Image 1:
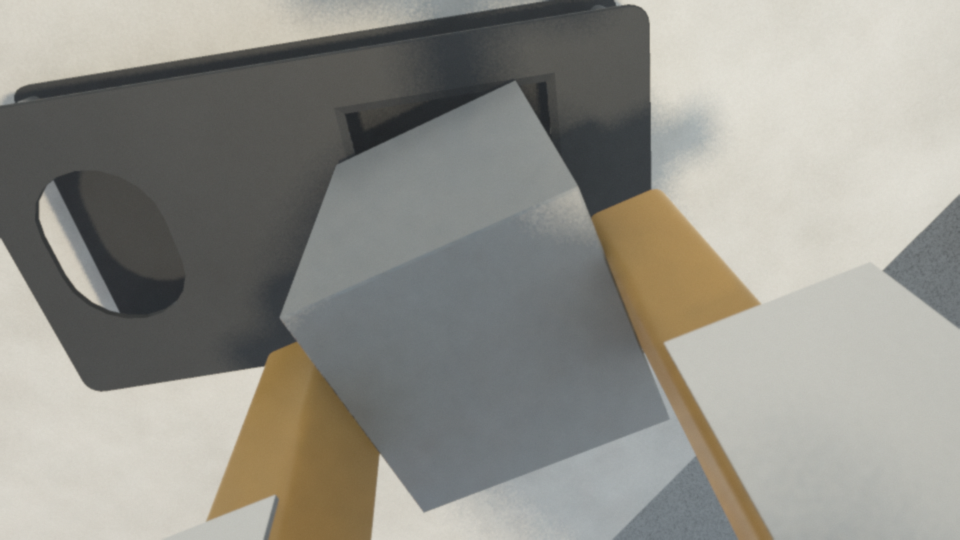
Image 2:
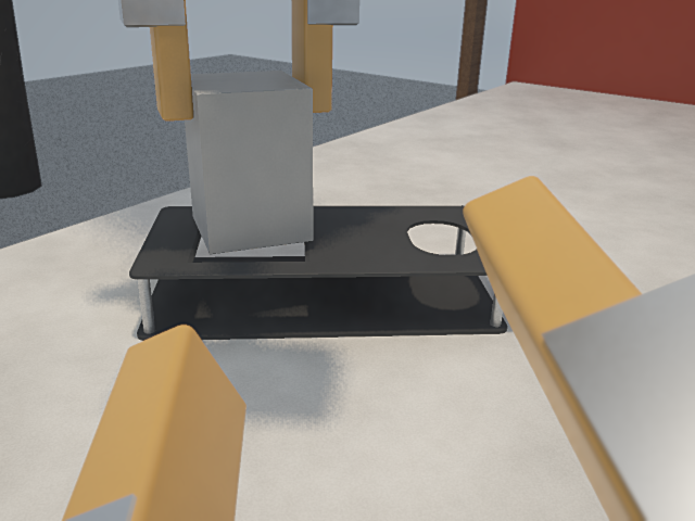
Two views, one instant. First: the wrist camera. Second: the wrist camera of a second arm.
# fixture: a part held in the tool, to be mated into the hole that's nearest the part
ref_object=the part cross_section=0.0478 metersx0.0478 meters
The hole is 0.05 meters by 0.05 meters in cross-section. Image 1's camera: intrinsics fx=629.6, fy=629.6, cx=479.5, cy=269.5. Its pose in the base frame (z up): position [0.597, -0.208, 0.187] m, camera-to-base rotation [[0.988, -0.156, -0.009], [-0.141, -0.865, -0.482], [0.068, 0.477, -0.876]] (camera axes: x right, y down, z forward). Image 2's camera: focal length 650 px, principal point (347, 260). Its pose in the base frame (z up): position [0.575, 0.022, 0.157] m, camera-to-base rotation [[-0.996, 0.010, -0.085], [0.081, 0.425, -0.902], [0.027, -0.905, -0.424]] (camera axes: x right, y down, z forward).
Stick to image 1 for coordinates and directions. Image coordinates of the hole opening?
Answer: (461, 193)
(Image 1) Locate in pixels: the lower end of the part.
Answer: (465, 206)
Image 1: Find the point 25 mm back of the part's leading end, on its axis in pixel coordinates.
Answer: (472, 249)
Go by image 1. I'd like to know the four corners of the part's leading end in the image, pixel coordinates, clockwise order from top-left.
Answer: (336, 164), (515, 80), (582, 243), (424, 311)
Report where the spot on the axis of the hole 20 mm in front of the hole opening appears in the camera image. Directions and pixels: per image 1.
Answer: (465, 225)
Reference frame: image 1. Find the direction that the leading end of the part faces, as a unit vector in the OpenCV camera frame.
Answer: [-0.08, -0.48, 0.88]
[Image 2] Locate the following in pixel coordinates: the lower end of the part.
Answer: (250, 228)
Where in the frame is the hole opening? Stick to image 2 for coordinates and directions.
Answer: (252, 238)
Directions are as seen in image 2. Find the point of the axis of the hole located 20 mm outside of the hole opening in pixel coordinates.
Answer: (250, 198)
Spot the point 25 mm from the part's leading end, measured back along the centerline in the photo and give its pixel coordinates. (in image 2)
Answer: (248, 179)
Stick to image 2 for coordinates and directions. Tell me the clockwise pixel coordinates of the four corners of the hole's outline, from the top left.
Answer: (205, 219), (303, 218), (305, 259), (192, 260)
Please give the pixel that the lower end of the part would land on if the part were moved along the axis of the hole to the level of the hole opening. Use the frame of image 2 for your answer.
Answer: (251, 236)
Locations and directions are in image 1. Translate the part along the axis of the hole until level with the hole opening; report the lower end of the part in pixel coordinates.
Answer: (464, 200)
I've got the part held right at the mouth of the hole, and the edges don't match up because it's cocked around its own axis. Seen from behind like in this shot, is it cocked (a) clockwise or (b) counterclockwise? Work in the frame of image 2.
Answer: b
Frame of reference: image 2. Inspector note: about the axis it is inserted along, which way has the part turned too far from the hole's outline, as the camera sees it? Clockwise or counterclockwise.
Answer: counterclockwise
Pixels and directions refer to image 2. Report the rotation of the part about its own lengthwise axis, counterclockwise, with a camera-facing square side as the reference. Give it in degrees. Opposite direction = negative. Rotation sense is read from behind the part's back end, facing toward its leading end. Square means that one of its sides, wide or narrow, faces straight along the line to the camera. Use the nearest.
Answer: +12
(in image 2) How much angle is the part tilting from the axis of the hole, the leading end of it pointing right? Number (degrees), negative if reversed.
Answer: +1
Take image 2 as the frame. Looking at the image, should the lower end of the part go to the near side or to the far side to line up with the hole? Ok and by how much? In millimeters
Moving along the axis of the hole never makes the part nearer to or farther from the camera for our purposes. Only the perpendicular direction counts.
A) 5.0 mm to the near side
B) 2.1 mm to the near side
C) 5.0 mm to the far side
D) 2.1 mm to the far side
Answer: B
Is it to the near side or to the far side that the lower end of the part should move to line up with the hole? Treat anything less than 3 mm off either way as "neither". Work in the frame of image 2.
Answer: neither
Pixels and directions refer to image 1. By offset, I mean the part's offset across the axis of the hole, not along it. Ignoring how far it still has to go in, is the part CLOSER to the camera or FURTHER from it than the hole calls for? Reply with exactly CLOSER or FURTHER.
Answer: FURTHER
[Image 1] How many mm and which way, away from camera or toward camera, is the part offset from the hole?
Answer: 2.0 mm away from the camera.
